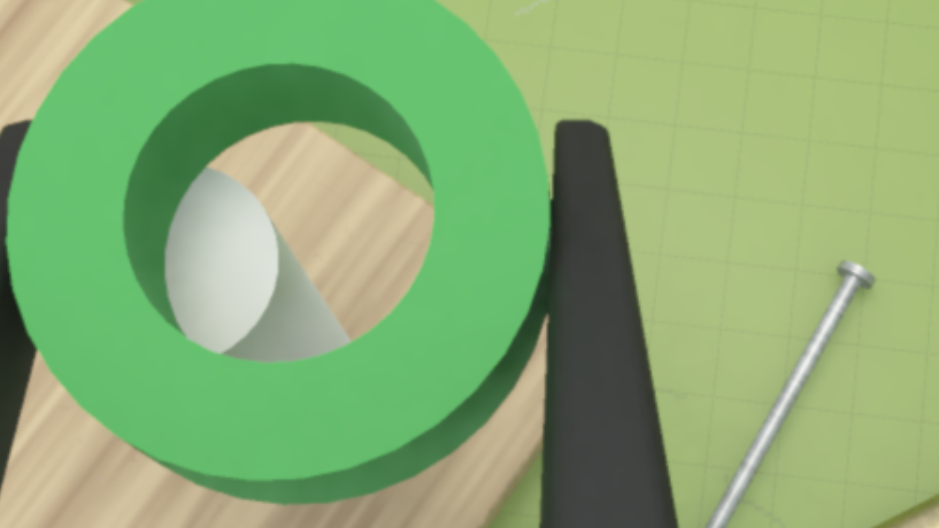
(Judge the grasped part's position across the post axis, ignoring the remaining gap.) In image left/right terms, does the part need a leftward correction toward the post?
Yes

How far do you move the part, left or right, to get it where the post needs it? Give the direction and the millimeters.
11 mm left
